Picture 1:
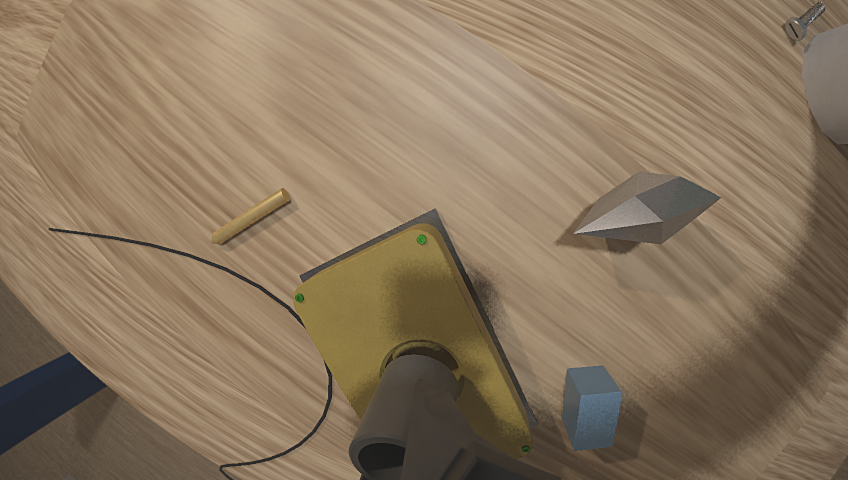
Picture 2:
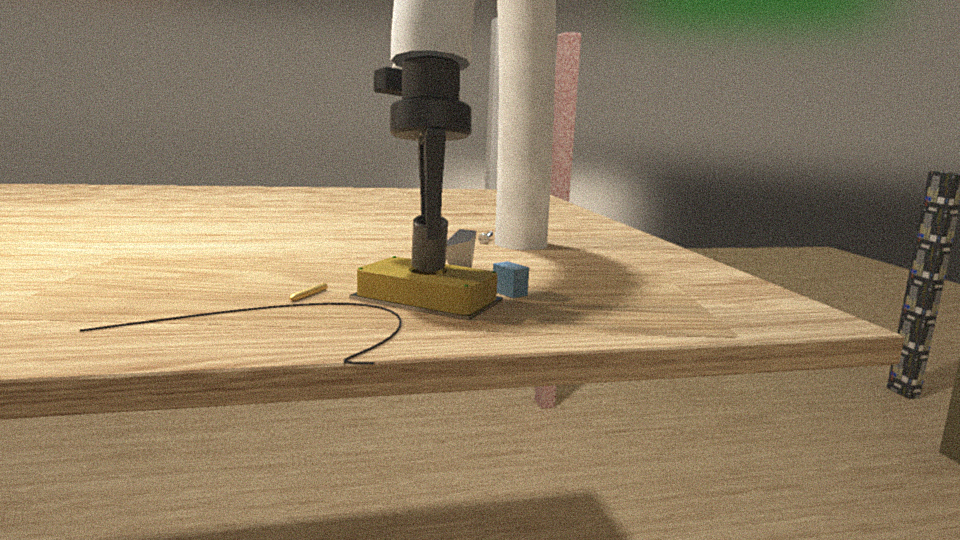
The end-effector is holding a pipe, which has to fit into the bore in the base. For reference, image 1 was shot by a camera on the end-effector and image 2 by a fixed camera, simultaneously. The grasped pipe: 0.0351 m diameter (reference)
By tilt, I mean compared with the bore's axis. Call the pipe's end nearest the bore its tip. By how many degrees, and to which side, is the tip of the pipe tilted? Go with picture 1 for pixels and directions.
4° to the right
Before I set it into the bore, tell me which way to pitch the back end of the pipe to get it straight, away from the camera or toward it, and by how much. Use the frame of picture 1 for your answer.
Toward the camera by 13°
